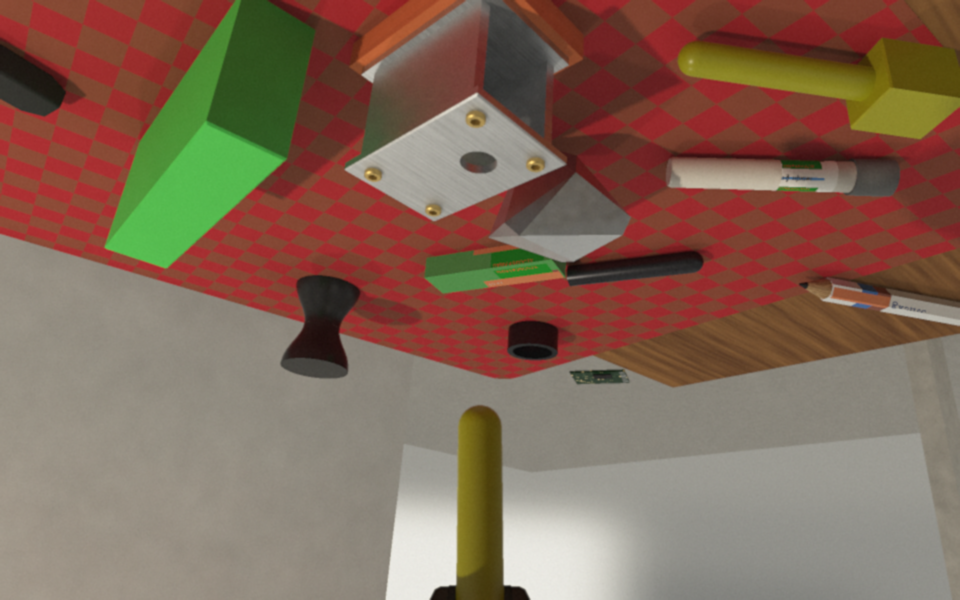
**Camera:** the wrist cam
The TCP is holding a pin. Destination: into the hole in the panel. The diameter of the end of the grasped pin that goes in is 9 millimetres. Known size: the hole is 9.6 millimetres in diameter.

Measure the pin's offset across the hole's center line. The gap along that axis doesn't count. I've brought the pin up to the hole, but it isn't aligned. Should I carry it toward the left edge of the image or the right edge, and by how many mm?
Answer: The left edge, 5 mm
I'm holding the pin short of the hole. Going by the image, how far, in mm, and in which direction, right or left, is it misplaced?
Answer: 5 mm, right
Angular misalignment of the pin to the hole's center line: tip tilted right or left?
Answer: left
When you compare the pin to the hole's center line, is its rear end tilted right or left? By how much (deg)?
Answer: right, 4 degrees
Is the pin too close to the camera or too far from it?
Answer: Too close
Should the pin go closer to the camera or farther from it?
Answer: Farther
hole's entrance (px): [478, 162]
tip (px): [479, 406]
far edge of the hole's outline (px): [477, 173]
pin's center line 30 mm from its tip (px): [479, 560]
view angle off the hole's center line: 55 degrees
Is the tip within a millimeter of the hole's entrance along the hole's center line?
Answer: no
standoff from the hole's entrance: 64 mm
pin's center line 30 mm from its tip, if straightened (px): [468, 560]
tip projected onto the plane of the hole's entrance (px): [498, 152]
